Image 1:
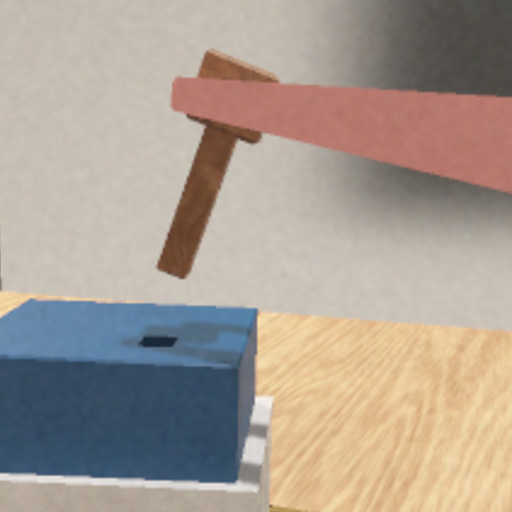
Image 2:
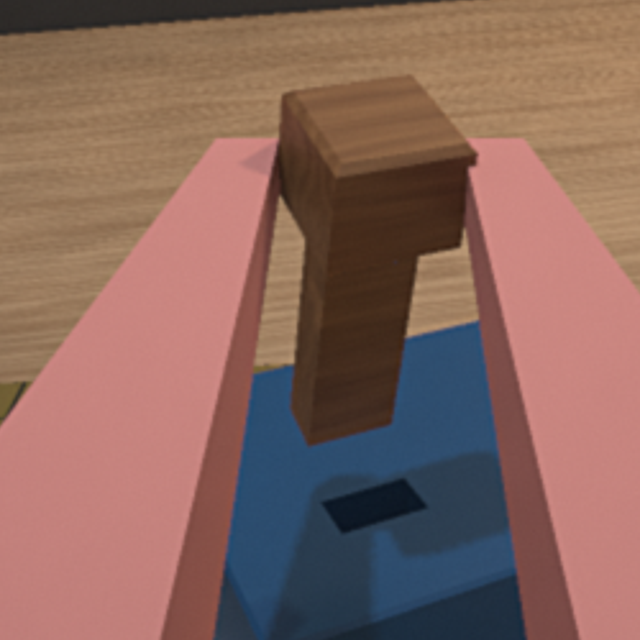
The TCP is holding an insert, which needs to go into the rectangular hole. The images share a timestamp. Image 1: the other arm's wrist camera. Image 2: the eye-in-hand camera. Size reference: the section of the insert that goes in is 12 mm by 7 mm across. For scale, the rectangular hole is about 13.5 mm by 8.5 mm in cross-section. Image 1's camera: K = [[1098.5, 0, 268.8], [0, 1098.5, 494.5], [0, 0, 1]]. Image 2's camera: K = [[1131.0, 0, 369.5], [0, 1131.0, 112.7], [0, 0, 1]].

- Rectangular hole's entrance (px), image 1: [158, 341]
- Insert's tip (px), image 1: [172, 271]
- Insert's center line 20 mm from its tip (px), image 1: [202, 189]
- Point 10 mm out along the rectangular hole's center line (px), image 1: [158, 300]
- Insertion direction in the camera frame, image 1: [-0.03, 0.95, 0.32]
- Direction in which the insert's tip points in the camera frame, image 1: [-0.36, 0.88, 0.30]
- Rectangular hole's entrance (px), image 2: [374, 504]
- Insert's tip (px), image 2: [340, 418]
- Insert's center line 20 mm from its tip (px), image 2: [354, 307]
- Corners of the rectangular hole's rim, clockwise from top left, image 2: [320, 502], [404, 477], [429, 507], [342, 534]
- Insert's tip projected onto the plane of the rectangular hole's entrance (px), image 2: [347, 533]
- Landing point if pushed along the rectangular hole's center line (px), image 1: [172, 347]

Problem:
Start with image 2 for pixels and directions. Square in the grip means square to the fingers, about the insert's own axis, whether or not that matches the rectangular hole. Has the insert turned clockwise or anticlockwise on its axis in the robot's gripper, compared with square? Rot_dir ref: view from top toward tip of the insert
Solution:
Anticlockwise

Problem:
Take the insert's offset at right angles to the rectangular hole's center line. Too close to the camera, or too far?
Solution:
Too close.

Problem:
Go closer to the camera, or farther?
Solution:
Farther.

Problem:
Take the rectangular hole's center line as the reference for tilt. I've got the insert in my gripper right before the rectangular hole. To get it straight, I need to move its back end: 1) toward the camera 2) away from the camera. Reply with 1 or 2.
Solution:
2

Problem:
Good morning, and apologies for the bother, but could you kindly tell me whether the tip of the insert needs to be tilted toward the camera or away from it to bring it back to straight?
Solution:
Toward

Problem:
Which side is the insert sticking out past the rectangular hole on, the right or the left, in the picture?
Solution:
left

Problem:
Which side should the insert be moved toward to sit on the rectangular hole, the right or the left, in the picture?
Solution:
right

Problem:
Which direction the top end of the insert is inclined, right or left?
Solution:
It is inclined to the right.

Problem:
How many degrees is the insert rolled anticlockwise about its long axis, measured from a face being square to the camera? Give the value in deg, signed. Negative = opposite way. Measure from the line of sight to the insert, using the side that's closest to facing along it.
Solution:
28
